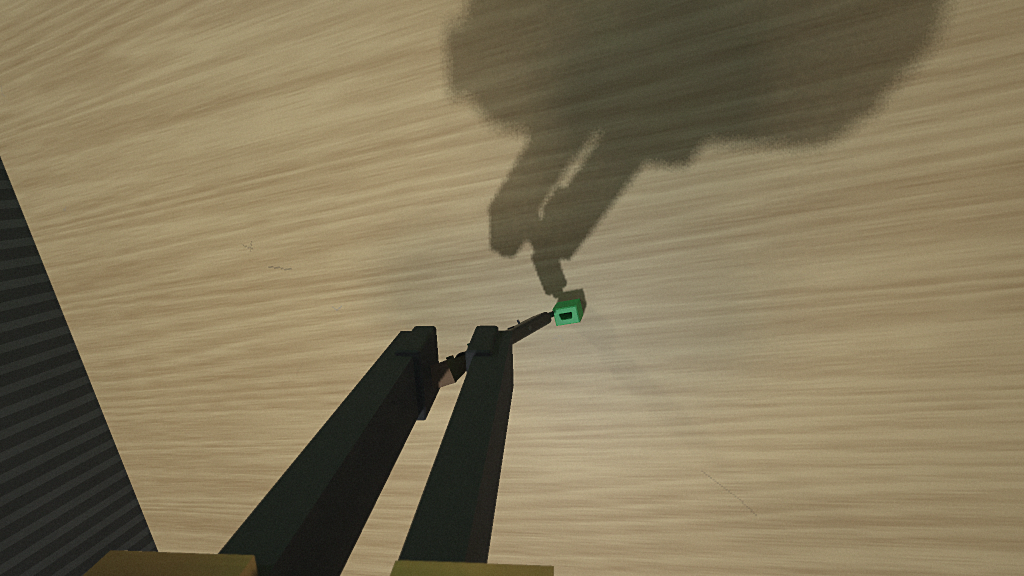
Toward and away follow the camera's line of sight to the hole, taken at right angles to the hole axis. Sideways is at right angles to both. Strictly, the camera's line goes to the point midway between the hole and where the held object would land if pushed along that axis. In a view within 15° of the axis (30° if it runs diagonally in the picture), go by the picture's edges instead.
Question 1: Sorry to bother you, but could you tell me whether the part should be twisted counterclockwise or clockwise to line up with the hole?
Clockwise

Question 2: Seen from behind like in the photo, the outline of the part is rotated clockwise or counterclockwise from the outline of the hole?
counterclockwise

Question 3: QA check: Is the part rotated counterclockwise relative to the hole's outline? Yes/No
Yes

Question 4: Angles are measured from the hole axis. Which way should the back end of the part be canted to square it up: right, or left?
It should be canted right.

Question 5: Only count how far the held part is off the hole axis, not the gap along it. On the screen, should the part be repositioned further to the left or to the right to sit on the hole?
It should be repositioned further to the right.

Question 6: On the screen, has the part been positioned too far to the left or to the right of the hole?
It has been positioned too far to the left.
